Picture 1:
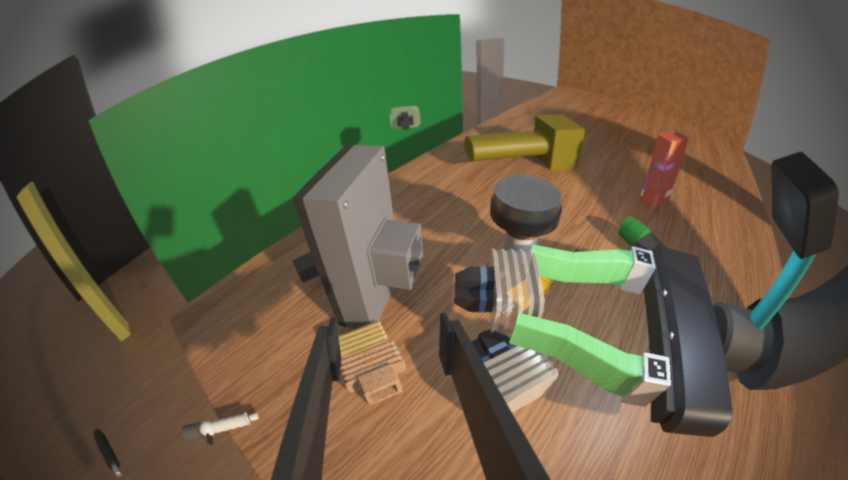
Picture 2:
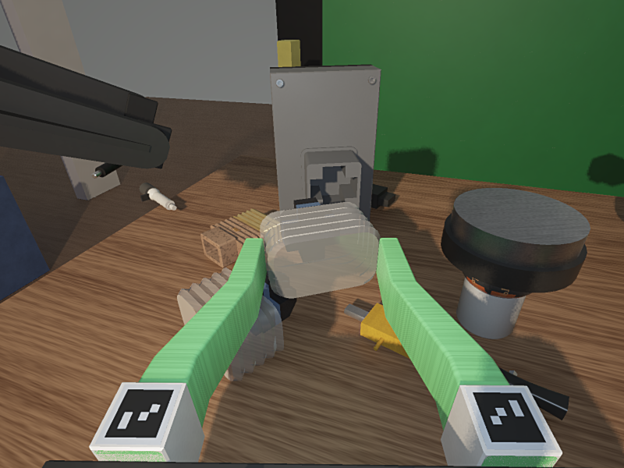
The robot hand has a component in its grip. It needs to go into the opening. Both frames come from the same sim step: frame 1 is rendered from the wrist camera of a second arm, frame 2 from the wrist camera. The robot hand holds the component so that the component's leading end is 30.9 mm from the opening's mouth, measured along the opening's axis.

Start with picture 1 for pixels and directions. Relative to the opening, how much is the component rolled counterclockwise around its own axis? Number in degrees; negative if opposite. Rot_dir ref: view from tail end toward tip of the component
0
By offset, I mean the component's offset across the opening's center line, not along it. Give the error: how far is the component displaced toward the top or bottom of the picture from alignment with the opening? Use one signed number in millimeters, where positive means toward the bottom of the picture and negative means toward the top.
+16 mm
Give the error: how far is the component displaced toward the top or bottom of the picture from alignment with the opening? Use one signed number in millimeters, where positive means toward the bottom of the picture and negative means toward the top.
+16 mm
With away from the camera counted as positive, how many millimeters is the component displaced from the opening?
-15 mm
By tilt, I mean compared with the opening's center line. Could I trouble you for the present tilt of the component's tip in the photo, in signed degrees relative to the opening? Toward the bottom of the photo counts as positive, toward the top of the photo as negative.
+7°
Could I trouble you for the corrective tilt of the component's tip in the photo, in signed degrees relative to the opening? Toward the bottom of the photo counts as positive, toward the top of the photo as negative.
-7°
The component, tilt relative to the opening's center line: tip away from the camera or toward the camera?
toward
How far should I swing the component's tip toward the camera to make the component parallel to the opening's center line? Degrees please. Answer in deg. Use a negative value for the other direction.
-7
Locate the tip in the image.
(454, 288)
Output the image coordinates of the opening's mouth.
(415, 256)
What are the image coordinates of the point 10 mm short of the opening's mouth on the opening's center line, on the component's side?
(429, 258)
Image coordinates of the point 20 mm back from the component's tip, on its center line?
(487, 289)
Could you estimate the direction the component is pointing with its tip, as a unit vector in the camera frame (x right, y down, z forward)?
[-0.99, -0.02, 0.12]
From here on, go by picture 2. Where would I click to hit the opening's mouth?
(333, 188)
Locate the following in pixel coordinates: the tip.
(301, 213)
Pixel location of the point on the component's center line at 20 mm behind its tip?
(310, 232)
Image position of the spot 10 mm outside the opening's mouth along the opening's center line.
(336, 195)
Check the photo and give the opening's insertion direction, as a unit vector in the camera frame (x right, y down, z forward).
[-0.09, -0.51, 0.85]
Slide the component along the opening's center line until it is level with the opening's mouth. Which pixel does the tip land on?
(298, 190)
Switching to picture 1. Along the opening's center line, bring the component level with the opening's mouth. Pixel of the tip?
(405, 280)
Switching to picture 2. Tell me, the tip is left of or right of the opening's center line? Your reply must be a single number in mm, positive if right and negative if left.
-22
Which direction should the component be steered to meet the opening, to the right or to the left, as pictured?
It should be steered to the right.
